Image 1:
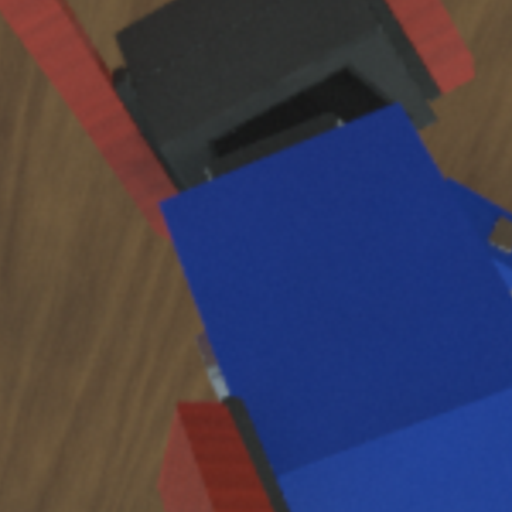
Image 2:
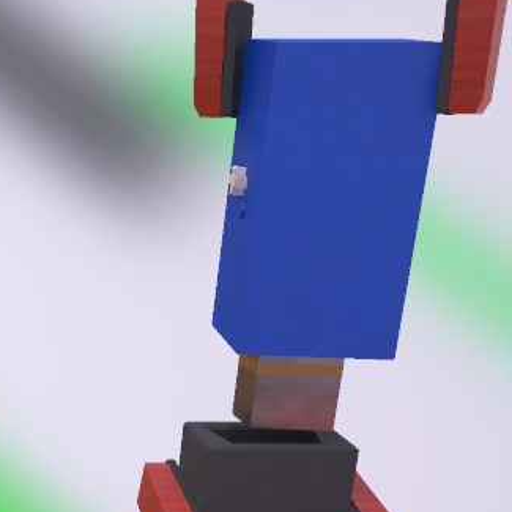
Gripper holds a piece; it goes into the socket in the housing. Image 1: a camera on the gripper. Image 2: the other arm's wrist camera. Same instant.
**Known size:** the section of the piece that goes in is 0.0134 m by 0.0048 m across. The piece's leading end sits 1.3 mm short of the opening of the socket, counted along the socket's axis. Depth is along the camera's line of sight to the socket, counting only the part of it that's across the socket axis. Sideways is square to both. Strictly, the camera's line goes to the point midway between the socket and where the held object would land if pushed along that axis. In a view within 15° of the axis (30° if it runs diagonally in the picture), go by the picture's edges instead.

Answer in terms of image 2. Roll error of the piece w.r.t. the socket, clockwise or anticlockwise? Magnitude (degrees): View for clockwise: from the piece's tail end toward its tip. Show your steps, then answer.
Across its tip, its midline runs from (239, 421) to (334, 426)
Matched to the socket, that would run from (240, 423) to (331, 424)
So it's rolled about 7° clockwise
Final answer: clockwise, 7 degrees

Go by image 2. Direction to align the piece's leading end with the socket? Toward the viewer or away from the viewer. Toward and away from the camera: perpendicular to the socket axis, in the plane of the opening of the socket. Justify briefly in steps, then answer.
Image 2: tip at (286, 424), socket at (268, 433)
Image 1: tip at (278, 159), socket at (298, 136)
Let g be the gap along the axis, d the offset away from image 2's camera, and s the offset to the right in image 2
s ≈ 2.0 mm
In image 2 it looks 1.6 mm out along the axis: 0.95 g + 0.32 d = 1.6
In image 1 it looks 1.0 mm out along the axis: 0.49 g + 0.82 d - 0.29 s = 1.0
Solving: g = 1.3 mm, d = 1.2 mm
Final answer: toward

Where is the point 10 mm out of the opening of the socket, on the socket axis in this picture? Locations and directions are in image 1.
(327, 191)

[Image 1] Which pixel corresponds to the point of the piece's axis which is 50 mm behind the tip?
(440, 502)

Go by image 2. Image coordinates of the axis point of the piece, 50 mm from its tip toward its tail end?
(340, 49)

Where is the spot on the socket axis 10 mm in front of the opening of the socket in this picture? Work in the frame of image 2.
(278, 364)

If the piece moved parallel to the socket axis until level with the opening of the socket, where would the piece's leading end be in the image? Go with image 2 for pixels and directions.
(285, 432)

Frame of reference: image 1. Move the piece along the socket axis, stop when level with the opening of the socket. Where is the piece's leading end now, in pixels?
(274, 152)
